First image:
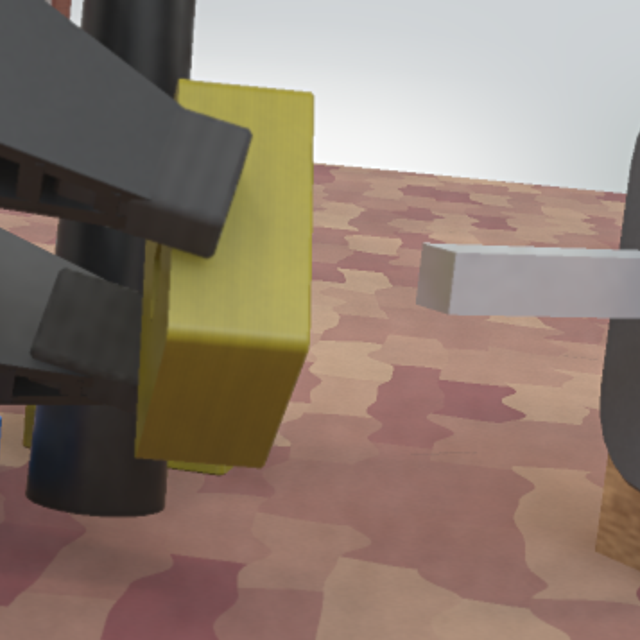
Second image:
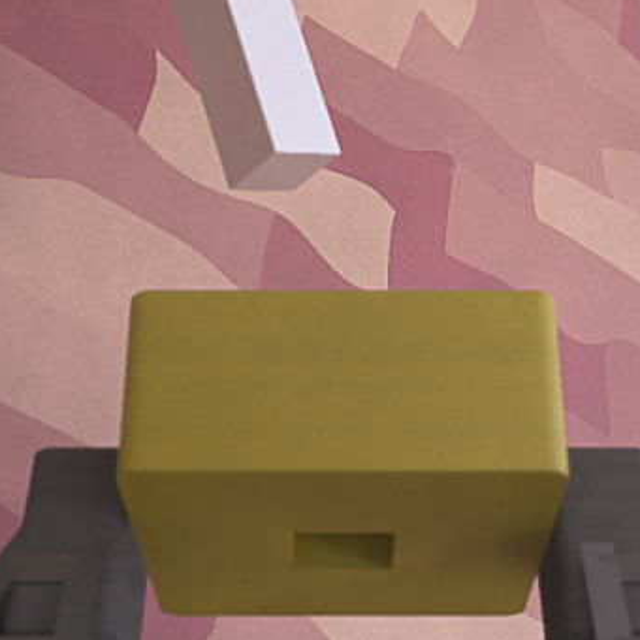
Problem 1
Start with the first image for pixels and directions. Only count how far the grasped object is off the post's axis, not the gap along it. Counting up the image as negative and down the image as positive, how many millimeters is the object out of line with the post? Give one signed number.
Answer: +1 mm

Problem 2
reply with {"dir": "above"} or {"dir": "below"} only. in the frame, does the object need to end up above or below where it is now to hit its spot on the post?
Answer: {"dir": "above"}

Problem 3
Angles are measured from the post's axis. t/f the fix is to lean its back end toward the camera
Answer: true

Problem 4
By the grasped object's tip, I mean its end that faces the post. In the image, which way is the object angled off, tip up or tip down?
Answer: Tip down
